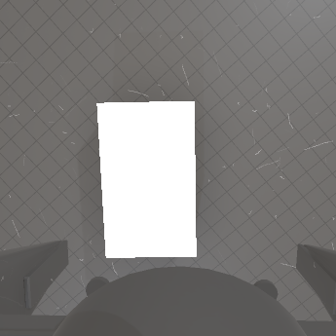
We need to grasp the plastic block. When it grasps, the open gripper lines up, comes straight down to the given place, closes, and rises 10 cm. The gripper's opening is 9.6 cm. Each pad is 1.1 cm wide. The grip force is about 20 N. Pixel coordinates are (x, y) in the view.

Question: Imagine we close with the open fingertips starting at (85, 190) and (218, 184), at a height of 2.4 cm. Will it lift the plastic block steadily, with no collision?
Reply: Yes.
